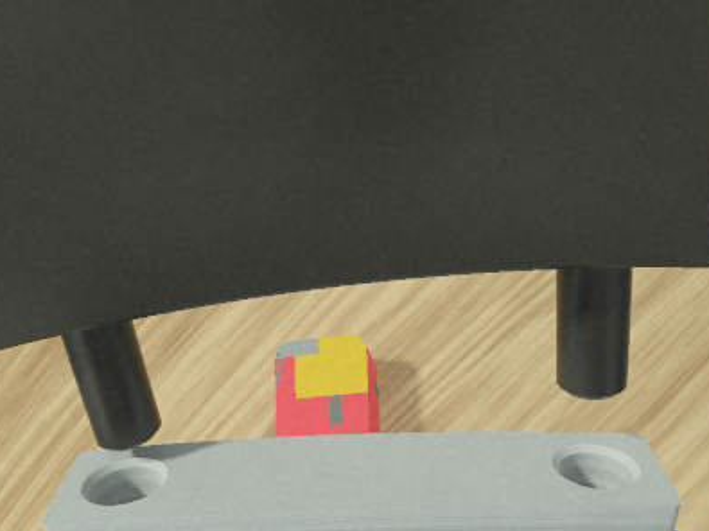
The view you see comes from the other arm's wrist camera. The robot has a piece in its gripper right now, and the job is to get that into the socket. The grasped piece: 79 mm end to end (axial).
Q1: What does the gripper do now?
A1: Tilt the piece's rear end 6 degrees right, pivoting on its tip. Shift the piece 5 mm to the near side. Then slide it straight in.
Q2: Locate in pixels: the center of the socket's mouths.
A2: (359,467)
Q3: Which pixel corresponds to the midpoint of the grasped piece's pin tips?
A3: (355,405)
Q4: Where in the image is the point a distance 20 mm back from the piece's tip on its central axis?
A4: (325,201)
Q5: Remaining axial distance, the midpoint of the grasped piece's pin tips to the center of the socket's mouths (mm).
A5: 4 mm
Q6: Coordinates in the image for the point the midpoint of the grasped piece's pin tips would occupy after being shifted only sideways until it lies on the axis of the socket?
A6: (358,427)
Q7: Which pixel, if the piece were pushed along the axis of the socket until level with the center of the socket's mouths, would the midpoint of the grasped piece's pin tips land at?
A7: (356,444)
